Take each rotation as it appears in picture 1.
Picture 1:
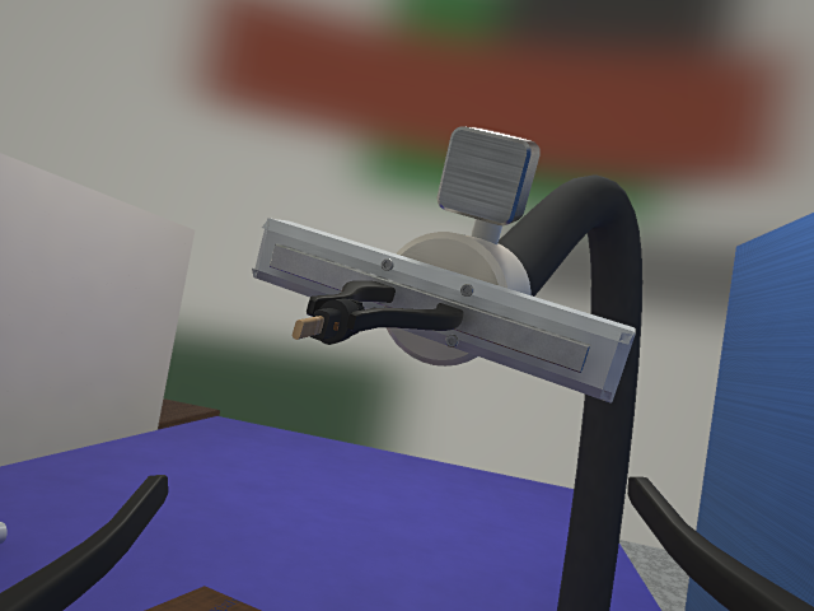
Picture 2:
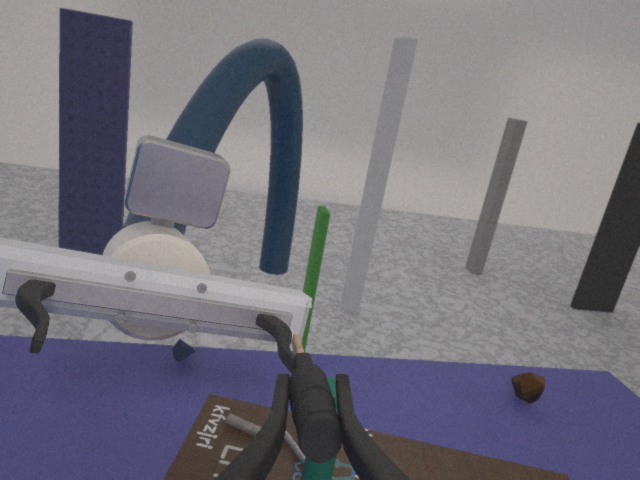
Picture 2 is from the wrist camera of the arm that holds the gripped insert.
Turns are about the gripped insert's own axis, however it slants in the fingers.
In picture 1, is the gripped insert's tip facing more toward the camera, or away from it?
toward
